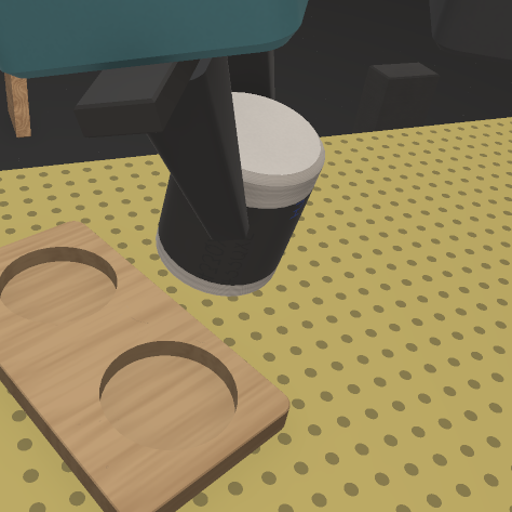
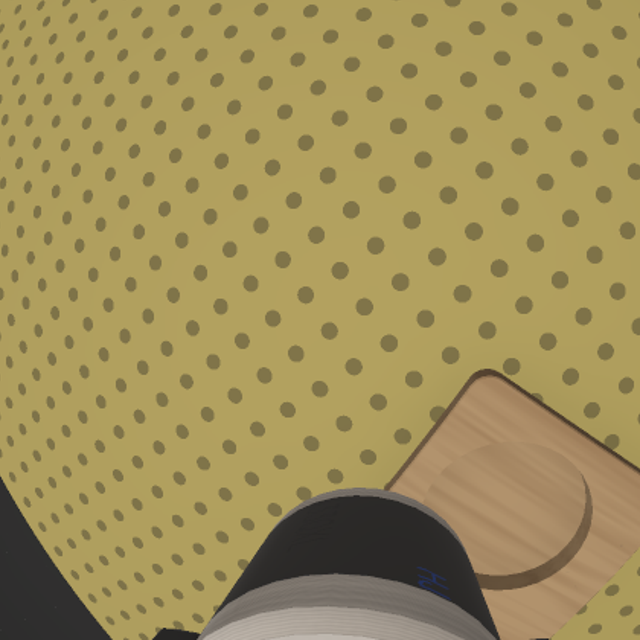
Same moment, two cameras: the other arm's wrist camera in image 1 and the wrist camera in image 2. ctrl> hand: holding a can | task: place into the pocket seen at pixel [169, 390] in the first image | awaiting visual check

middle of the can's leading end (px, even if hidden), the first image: (215, 251)
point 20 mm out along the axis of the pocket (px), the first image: (173, 346)
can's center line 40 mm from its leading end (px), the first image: (249, 152)
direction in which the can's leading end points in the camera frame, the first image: [-0.21, 0.67, 0.71]
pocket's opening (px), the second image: (507, 521)
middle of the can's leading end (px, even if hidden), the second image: (364, 581)
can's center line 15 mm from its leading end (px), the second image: (360, 620)
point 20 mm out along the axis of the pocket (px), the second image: (515, 563)
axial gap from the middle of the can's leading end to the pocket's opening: 35.3 mm
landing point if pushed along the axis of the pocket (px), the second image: (388, 502)
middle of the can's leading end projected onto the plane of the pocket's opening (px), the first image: (204, 330)
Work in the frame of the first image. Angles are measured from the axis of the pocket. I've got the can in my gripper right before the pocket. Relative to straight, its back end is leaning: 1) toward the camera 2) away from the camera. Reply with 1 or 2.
1
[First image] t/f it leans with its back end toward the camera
true
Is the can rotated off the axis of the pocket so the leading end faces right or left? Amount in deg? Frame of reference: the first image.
left, 8°
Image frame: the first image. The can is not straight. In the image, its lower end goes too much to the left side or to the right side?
left
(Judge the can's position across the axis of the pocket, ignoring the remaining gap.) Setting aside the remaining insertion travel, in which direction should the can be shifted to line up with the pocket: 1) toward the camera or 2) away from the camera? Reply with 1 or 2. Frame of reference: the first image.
1
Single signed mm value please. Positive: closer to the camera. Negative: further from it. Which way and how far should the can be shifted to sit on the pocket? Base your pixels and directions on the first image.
28.6
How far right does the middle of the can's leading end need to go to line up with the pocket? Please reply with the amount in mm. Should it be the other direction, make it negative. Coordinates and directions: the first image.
-9.5
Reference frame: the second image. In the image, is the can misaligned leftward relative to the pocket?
Yes
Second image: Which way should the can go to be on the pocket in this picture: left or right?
right
